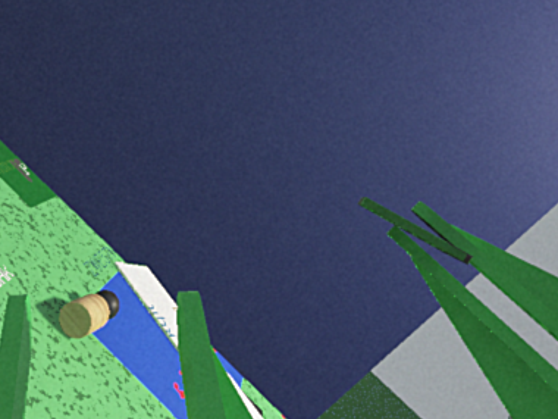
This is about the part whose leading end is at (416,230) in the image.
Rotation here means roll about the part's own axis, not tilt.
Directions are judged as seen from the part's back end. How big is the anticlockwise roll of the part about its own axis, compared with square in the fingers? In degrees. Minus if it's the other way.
-13
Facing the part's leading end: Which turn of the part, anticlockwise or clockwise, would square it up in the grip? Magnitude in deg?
13° clockwise
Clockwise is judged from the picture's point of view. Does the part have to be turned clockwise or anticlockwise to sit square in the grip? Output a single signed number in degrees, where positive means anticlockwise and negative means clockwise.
-13
